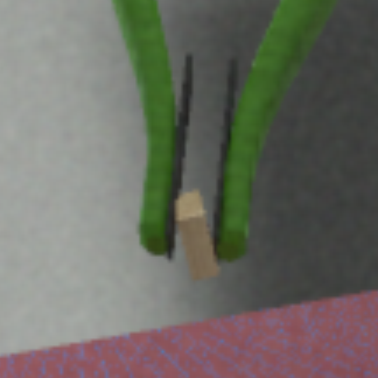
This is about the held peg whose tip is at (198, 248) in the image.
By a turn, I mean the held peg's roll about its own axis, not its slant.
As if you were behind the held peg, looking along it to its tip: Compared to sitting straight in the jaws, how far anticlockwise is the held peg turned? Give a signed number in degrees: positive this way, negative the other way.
-18

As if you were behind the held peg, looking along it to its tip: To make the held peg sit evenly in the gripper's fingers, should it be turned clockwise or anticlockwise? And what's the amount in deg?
18° anticlockwise

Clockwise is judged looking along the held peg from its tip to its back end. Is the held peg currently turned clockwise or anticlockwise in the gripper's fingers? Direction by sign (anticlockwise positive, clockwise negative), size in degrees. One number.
18
